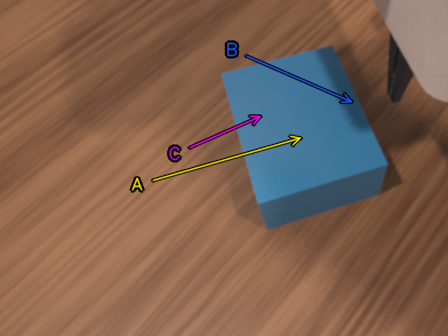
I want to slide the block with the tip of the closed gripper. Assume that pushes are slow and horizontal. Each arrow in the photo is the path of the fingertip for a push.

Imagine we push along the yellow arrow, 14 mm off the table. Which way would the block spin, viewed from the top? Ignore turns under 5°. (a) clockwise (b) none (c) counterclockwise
b
